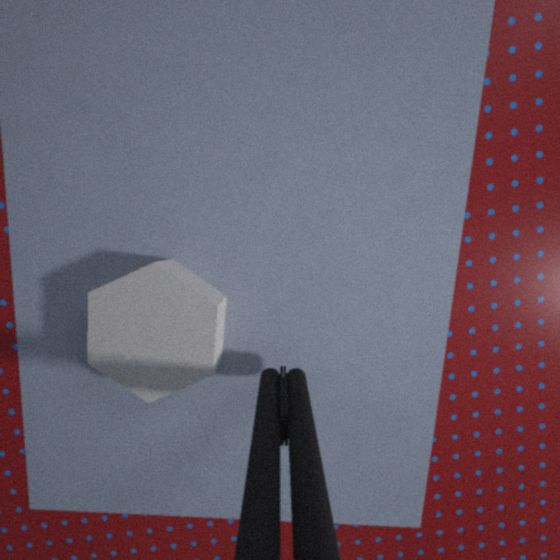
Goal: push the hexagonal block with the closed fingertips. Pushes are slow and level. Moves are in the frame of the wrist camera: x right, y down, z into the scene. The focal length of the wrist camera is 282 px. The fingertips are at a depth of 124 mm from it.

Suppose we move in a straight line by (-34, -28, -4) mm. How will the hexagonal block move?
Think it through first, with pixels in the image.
The push goes from (283, 378) to (202, 315).
In the image, it goes mostly left.
The center of mass is at (161, 327).
The push's line passes above the center of mass.
Pushing left, above the center of mass, turns it counterclockwise.
Answer: It slides, and turns counterclockwise by about 20° (seen from above).
